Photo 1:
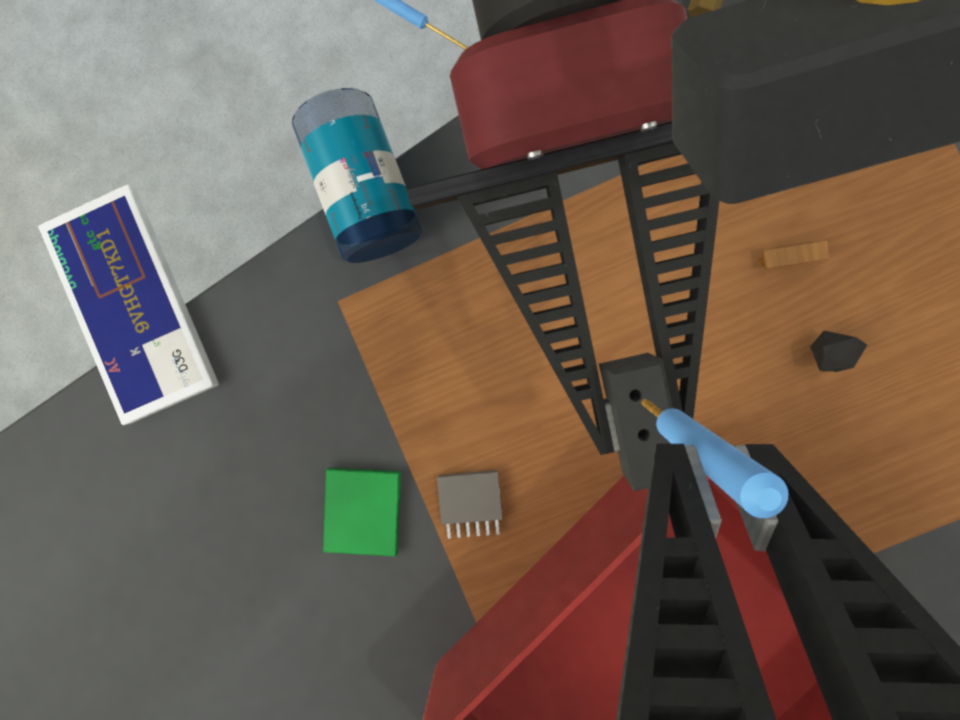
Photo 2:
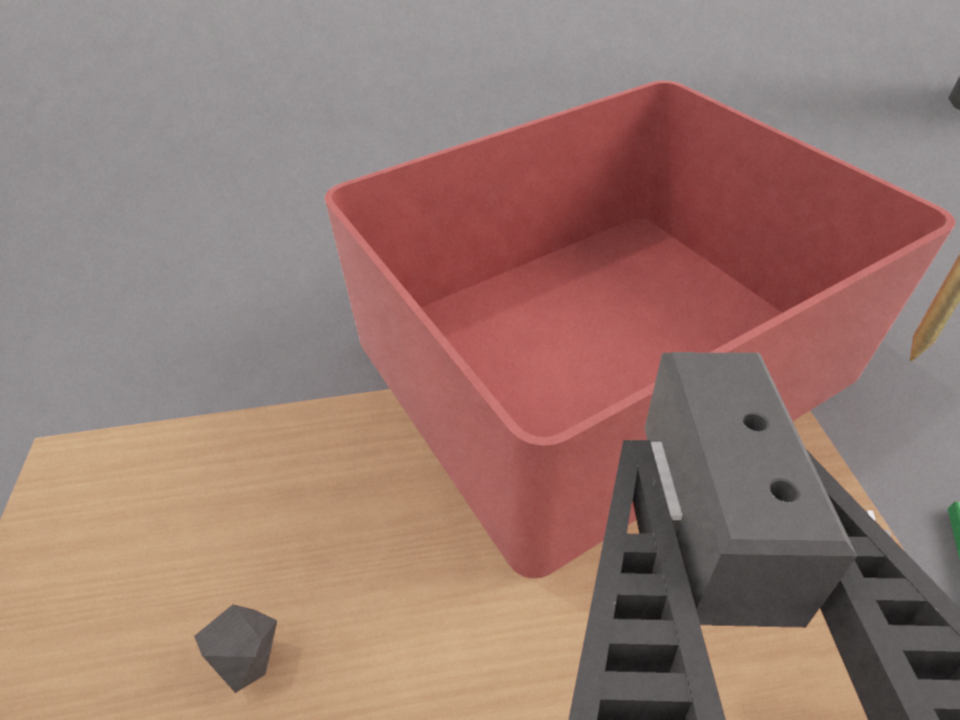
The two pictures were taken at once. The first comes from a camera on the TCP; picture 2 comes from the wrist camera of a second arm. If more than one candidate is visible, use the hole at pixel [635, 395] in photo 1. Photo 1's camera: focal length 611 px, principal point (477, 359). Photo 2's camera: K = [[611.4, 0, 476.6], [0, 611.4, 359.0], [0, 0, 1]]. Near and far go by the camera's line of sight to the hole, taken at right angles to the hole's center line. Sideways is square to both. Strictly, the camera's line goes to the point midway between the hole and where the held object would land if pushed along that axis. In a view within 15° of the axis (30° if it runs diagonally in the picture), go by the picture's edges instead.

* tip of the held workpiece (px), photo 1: (642, 400)
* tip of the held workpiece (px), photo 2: (911, 360)
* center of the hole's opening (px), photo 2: (784, 490)
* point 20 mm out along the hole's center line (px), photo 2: (836, 386)
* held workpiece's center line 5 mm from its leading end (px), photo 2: (933, 322)
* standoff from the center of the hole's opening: 27.7 mm
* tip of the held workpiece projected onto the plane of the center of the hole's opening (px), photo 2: (819, 516)
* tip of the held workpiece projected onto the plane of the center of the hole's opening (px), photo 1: (622, 384)
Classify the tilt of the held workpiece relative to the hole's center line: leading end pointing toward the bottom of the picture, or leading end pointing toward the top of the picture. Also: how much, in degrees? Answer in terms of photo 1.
0°
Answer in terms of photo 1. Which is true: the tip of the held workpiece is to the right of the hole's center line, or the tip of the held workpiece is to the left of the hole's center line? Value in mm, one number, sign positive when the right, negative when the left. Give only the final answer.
-4.0
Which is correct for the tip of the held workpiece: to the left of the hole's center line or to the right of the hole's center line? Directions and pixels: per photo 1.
left
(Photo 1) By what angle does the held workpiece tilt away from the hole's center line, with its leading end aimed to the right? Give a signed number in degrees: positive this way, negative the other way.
0
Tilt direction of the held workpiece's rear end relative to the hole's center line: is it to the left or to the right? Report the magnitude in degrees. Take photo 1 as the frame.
0°
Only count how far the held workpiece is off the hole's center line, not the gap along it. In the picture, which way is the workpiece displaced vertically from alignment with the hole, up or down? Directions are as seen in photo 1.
Up
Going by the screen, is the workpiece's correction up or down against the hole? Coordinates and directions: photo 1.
The correction is down on the screen.
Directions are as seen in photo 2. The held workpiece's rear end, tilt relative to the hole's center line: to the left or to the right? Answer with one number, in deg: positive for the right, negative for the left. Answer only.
0
